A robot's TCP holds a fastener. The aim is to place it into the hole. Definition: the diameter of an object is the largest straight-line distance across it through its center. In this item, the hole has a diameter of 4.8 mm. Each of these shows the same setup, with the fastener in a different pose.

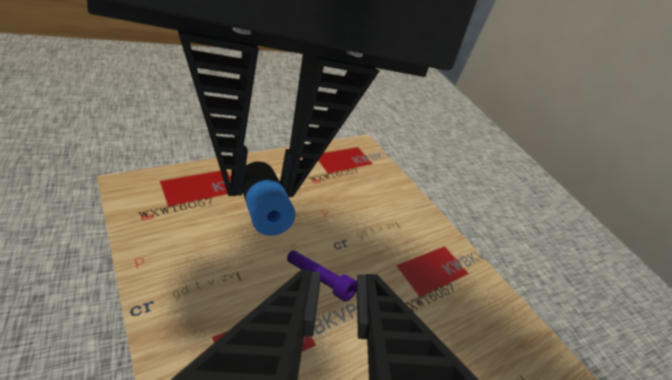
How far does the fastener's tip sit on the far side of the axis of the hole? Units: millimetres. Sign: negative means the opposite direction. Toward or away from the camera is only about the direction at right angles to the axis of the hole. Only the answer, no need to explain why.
0

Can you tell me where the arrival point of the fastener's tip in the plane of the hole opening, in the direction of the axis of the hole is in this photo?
(274, 216)

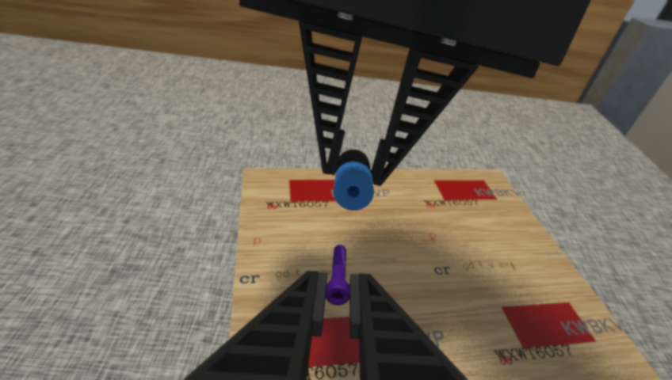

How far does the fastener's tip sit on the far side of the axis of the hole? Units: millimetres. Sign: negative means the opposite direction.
7

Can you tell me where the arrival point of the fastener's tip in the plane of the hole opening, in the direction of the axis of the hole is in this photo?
(342, 209)

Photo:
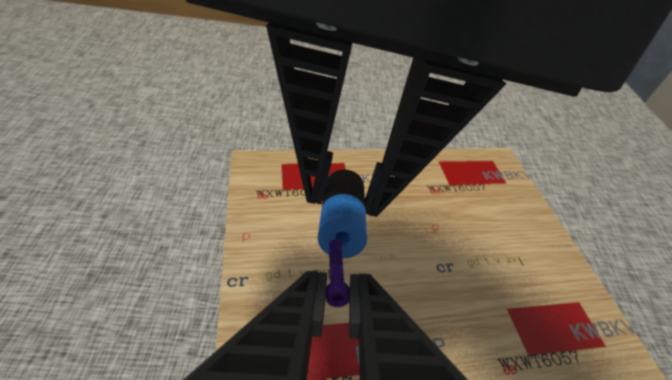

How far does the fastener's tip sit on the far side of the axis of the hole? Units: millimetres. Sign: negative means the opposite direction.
2

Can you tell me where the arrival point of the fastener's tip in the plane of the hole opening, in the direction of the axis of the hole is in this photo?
(335, 242)

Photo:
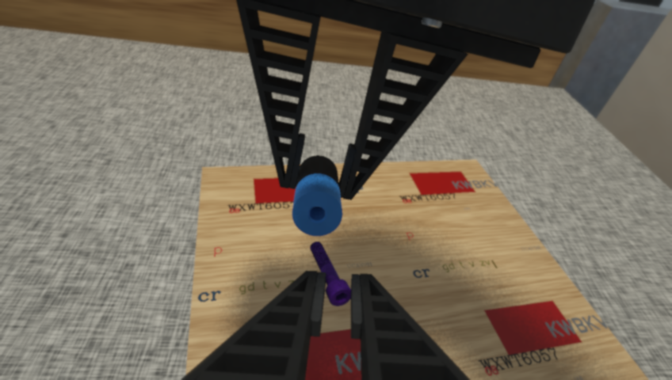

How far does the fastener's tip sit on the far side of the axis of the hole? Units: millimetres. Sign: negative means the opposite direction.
9

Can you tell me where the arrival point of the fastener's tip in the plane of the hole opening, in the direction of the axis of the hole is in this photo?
(316, 241)

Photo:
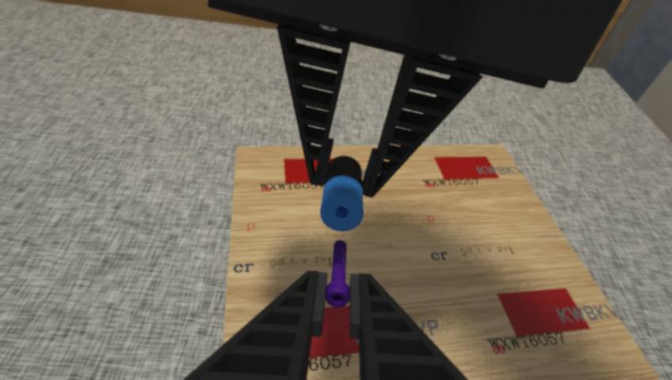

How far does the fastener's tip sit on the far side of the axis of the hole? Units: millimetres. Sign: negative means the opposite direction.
0

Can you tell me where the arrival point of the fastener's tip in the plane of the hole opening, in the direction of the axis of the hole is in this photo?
(341, 213)

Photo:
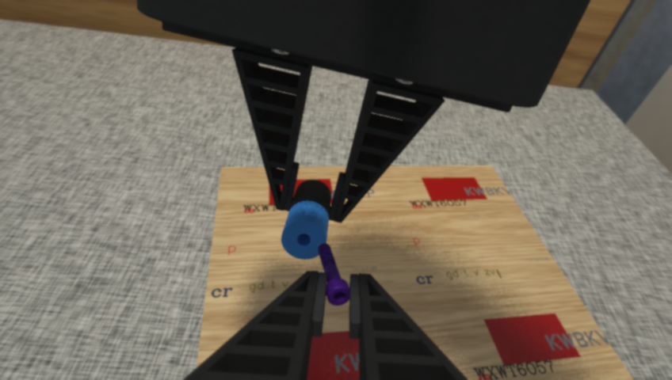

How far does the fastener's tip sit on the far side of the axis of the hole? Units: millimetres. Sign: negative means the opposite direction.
-5

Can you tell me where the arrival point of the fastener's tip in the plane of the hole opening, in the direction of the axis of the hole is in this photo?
(325, 232)

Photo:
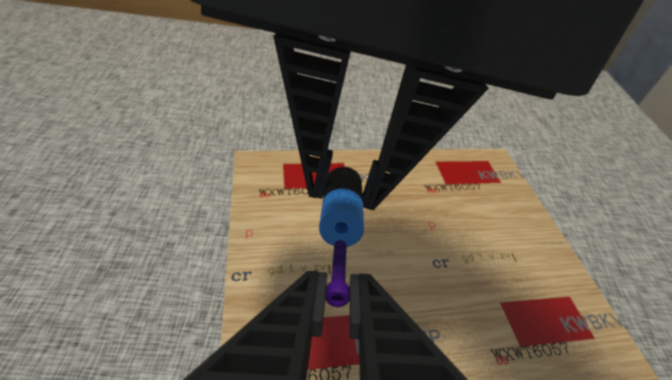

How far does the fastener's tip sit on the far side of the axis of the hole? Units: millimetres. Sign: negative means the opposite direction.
-2

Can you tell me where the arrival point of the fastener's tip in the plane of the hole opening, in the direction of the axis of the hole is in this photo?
(341, 224)

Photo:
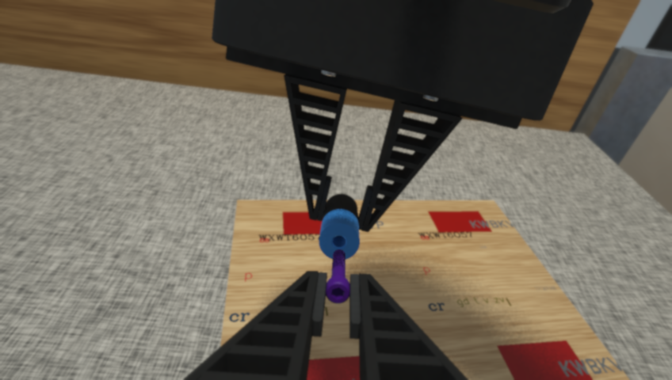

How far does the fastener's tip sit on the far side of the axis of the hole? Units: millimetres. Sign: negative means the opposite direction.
-6

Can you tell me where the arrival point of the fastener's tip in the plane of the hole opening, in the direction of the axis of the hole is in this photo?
(340, 226)
